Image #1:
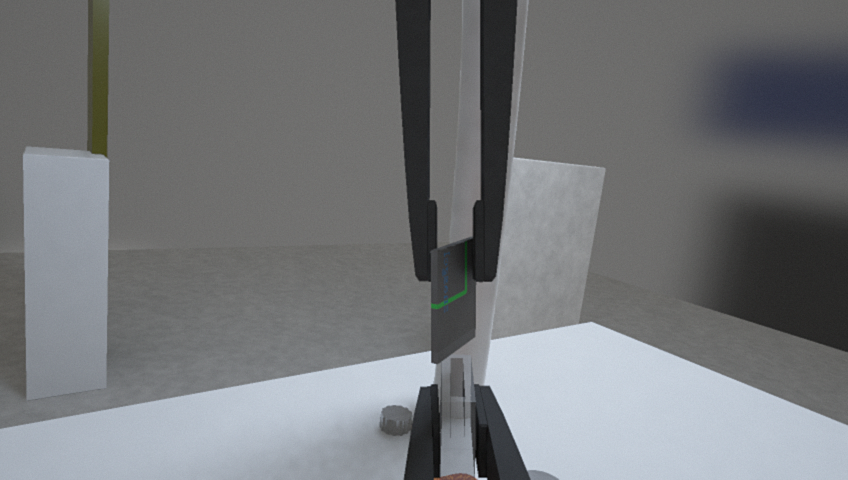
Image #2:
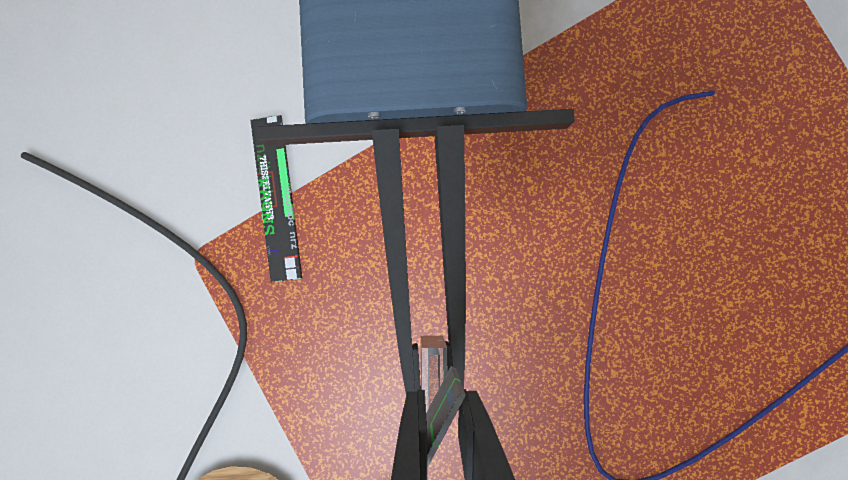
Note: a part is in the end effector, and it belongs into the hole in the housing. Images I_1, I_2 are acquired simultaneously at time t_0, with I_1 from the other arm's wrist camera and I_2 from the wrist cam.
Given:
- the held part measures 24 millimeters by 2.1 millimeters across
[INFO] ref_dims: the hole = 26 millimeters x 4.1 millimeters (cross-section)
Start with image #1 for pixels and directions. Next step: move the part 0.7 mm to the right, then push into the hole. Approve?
Not yet. Twist the part 28° anticlockwise, as seen from its rear end. Then make that move, and slide it straight in.
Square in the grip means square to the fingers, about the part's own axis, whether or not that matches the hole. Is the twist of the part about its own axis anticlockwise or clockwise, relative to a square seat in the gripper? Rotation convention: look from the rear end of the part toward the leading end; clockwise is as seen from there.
Clockwise
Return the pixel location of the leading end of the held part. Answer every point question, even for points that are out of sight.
(454, 349)
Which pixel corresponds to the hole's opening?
(457, 375)
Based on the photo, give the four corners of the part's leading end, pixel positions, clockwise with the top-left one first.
(431, 363), (469, 336), (475, 337), (437, 365)
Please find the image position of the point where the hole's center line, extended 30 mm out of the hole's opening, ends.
(457, 277)
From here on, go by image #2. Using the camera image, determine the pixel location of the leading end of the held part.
(437, 396)
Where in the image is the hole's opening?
(434, 389)
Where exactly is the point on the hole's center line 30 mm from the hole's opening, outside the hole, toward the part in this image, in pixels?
(439, 418)
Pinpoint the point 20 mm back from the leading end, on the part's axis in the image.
(441, 416)
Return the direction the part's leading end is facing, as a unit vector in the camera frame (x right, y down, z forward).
[-0.02, 0.01, 1.00]
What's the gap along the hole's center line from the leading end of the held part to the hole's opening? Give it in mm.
8.2 mm
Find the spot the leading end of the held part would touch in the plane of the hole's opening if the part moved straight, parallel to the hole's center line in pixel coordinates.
(436, 389)
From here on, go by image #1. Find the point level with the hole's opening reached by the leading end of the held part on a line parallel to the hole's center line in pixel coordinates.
(454, 375)
